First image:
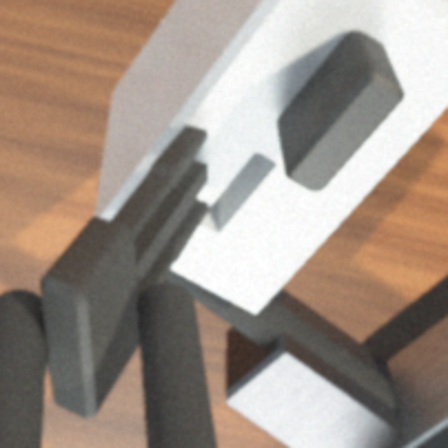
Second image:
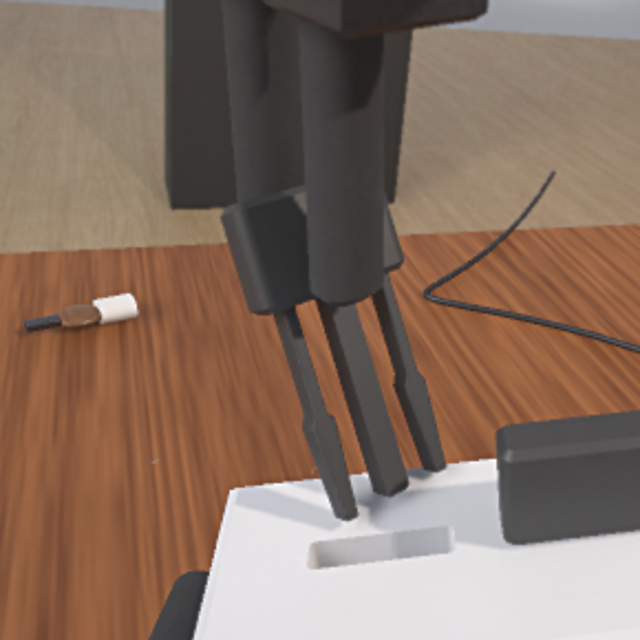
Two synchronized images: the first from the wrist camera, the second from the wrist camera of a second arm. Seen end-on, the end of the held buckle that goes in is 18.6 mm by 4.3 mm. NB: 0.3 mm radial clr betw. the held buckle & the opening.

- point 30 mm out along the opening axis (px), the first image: x=247, y=329
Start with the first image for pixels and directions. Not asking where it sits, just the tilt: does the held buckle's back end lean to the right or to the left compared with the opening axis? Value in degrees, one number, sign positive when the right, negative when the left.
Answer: -23
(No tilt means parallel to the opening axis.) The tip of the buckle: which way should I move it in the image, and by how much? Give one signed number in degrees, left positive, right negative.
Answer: 23°
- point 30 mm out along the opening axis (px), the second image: x=357, y=350
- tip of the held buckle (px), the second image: x=392, y=491
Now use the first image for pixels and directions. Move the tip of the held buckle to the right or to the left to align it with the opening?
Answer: right
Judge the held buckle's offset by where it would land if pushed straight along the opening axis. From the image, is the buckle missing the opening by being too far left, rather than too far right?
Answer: Yes
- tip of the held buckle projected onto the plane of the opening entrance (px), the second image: x=393, y=498
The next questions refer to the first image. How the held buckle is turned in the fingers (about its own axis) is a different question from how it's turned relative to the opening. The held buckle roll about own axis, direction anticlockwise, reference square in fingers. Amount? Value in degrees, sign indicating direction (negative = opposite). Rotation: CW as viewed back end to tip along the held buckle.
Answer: 0
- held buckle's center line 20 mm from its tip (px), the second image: x=351, y=356
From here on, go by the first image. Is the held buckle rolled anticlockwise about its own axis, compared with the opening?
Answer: yes
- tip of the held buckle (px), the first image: x=197, y=167
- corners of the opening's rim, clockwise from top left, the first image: x=255, y=150, x=279, y=163, x=218, y=235, x=195, y=223
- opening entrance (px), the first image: x=236, y=194
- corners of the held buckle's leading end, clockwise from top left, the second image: x=334, y=517, x=432, y=464, x=448, y=467, x=348, y=522
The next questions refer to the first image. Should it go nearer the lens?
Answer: No
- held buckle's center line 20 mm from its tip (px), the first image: x=147, y=238
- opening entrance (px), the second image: x=381, y=547
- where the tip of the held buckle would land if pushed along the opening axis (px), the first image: x=197, y=163
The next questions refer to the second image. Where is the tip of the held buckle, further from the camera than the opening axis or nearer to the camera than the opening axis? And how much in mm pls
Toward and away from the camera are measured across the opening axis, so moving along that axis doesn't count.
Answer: 8.9 mm further
